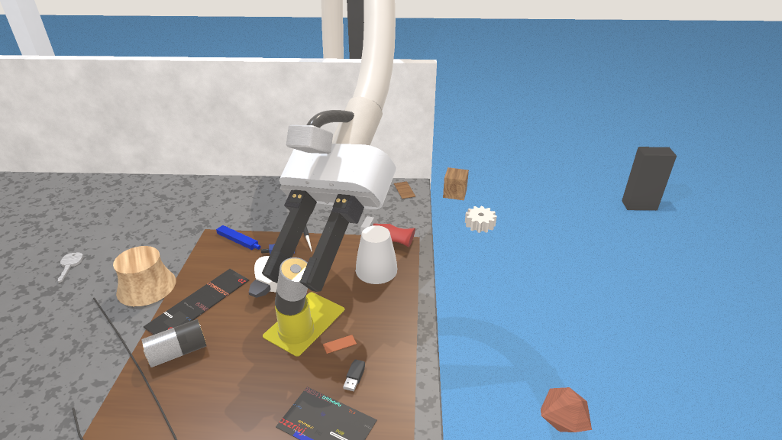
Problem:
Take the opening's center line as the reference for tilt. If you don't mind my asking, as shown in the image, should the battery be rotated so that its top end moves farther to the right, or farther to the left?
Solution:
Its top end should move 11° farther to the left.

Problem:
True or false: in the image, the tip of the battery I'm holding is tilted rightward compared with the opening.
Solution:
False

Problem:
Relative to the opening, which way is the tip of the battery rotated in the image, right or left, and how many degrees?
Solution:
Left, 11 degrees

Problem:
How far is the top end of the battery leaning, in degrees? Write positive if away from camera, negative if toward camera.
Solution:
-12°

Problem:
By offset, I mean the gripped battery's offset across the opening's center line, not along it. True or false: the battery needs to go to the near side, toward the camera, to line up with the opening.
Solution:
False

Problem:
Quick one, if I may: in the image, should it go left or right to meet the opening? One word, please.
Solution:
right

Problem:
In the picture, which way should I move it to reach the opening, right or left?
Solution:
right
